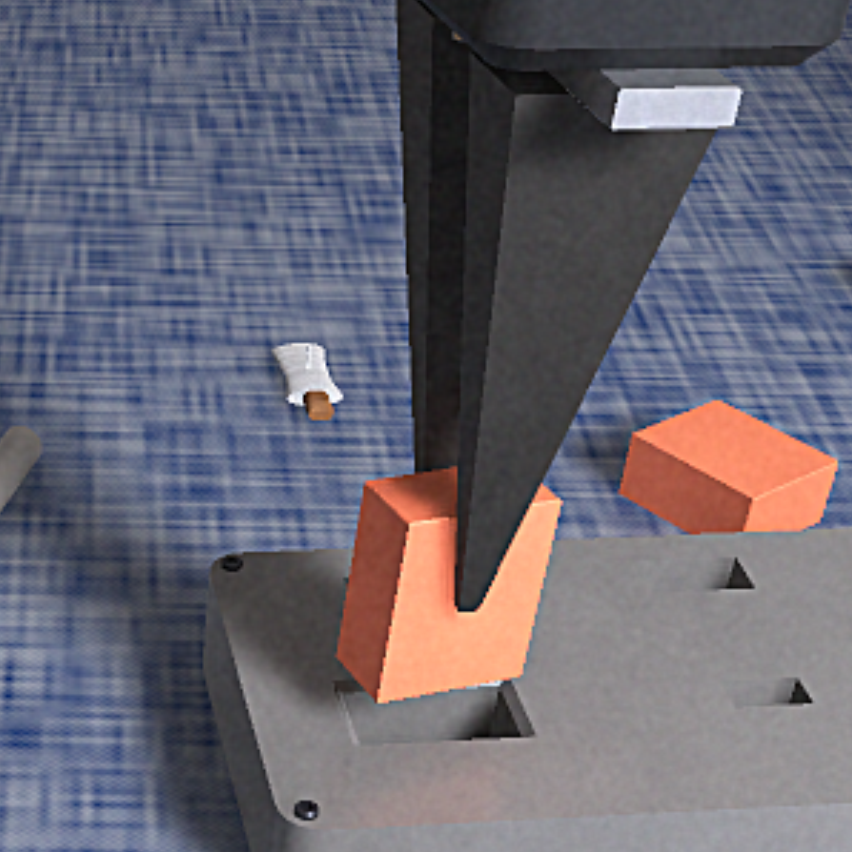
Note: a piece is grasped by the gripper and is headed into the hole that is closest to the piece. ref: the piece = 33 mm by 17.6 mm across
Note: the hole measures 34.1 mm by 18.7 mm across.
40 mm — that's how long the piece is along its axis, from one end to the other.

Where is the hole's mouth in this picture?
(432, 708)

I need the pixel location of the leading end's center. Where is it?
(427, 667)

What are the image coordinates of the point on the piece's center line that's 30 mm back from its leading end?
(453, 537)

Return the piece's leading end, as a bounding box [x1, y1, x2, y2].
[335, 632, 520, 704]

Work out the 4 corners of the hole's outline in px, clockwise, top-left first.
(342, 685), (500, 678), (524, 731), (361, 739)

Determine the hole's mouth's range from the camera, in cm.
43.0 cm

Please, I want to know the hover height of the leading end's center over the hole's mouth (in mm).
11.4 mm

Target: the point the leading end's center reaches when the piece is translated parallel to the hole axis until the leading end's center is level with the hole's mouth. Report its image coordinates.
(420, 713)

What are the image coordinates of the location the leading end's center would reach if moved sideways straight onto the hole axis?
(440, 662)

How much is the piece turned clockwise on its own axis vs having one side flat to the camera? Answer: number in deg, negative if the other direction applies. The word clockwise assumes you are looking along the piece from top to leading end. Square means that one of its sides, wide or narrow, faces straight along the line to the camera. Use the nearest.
-35

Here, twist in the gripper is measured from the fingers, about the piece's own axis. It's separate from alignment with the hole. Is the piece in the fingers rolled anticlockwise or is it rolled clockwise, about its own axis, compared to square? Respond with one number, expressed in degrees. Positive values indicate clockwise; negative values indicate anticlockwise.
-10

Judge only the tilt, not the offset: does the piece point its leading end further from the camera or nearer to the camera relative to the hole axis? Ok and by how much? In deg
nearer, 2 degrees

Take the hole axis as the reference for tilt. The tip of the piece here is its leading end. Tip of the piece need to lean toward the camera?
No

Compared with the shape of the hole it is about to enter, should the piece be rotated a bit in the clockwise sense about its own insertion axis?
Yes

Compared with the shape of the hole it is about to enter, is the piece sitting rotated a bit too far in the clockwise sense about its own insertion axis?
No

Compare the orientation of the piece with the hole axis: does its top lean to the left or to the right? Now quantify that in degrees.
right, 1 degree

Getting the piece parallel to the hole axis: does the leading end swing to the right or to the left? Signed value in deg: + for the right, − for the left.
1

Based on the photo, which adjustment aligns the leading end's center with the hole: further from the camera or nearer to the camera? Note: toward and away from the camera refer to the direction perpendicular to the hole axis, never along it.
further
